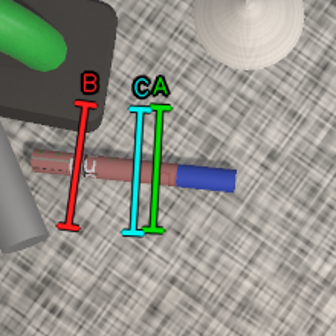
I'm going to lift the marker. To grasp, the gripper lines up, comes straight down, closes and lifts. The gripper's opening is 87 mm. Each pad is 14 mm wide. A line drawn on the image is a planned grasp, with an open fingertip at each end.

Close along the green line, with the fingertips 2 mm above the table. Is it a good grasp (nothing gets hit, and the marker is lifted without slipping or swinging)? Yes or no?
Yes
